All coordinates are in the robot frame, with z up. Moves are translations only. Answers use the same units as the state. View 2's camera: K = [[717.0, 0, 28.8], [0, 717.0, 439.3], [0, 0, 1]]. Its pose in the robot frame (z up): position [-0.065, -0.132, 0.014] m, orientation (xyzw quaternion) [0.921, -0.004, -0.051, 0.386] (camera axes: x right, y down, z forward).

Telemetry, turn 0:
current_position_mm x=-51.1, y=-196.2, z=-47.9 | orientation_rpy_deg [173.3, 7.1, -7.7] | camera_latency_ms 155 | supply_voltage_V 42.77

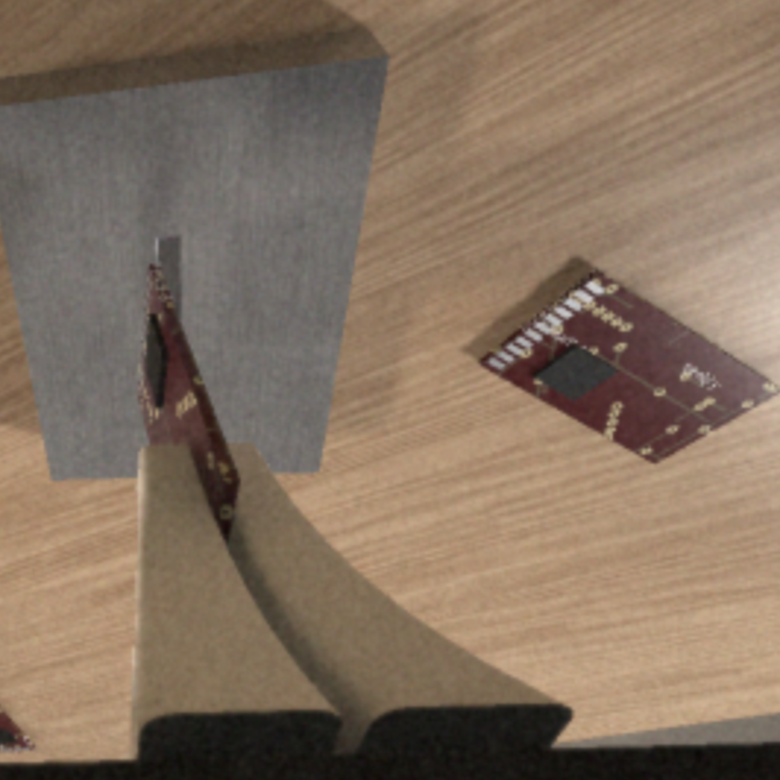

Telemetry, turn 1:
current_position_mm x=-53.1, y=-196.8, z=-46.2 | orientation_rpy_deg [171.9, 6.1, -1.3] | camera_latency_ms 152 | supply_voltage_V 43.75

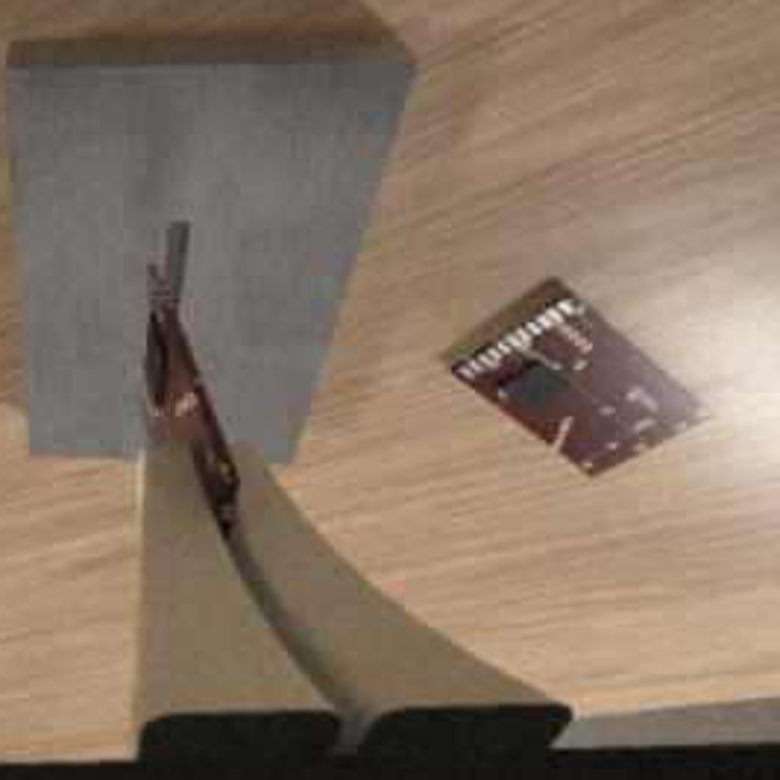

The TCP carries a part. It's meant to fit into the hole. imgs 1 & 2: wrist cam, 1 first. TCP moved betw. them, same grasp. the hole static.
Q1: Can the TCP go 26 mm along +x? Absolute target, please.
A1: x=-27.1, y=-196.8, z=-46.2

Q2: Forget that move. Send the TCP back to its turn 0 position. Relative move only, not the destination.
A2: x=2.0, y=0.6, z=-1.7

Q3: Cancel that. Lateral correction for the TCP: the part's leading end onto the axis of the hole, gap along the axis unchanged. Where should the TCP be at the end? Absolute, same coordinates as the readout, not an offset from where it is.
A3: x=-48.4, y=-197.6, z=-46.2
